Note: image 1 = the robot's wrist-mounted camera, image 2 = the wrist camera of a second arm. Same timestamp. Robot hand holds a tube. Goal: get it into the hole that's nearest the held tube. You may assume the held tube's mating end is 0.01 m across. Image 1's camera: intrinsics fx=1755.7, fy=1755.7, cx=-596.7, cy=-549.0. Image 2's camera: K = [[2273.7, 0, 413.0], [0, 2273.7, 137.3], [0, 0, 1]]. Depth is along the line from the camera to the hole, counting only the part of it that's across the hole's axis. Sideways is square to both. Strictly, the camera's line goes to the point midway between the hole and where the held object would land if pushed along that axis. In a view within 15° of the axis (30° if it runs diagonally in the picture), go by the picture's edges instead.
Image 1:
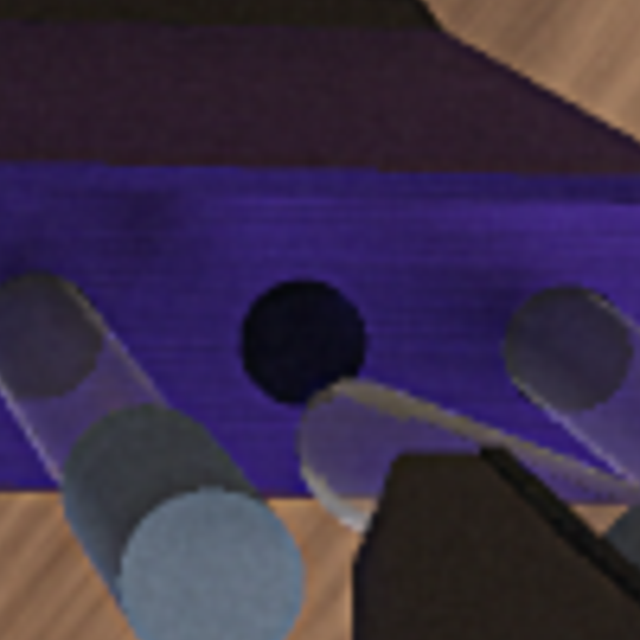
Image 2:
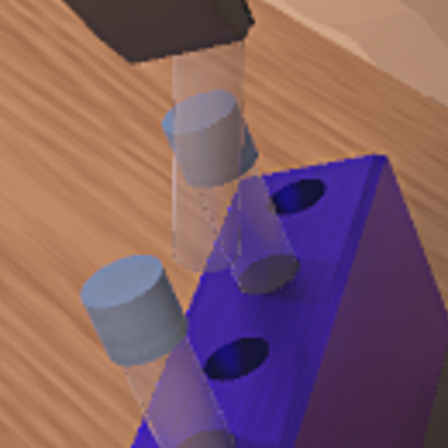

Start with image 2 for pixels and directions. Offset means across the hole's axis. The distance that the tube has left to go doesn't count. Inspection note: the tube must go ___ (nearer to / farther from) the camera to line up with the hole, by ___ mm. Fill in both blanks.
Nearer to, 3.3 mm
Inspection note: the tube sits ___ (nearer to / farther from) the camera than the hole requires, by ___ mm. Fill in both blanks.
Farther from, 3.3 mm
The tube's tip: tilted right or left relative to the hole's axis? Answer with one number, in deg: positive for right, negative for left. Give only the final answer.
-22
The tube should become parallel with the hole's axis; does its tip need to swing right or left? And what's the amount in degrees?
22° right
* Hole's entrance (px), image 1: (302, 342)
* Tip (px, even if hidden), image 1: (366, 454)
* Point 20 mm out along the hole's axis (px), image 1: (447, 487)
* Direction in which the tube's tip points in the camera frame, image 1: [0.13, 0.34, 0.93]
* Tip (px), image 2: (205, 258)
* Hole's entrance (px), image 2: (236, 359)
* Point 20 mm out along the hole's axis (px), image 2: (189, 253)
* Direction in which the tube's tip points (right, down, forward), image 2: [-0.06, 0.90, 0.43]
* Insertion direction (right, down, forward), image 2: [0.31, 0.82, 0.48]
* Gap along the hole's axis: 16.4 mm
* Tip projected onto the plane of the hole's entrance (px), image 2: (243, 343)
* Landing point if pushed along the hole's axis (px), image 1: (257, 339)
